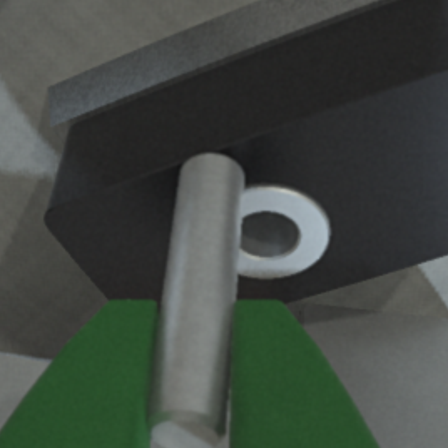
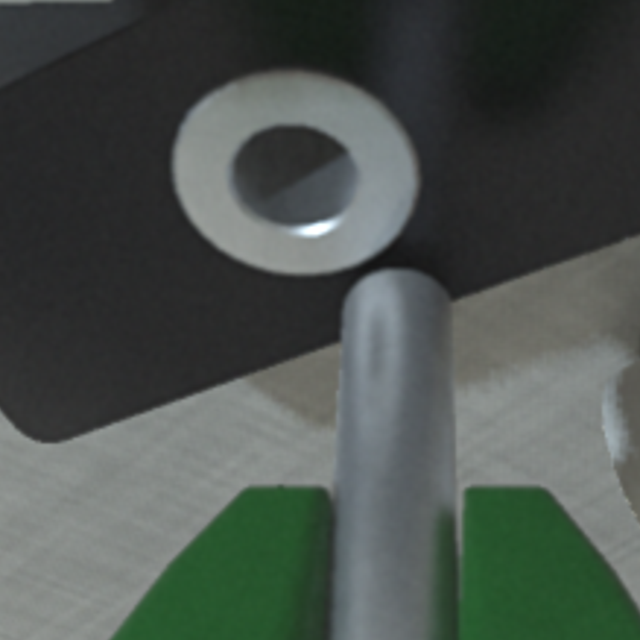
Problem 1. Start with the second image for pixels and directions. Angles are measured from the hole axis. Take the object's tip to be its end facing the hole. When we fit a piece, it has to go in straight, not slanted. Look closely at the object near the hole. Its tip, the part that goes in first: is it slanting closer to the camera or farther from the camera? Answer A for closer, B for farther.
B
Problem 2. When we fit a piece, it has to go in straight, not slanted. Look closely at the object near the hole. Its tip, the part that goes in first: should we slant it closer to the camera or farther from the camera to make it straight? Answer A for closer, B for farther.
A
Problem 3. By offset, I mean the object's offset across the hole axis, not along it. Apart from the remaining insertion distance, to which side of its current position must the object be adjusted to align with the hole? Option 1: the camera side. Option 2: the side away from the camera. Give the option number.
1
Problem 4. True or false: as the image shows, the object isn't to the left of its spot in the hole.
True
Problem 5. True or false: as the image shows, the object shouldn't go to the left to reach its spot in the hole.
False
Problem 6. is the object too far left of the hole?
no
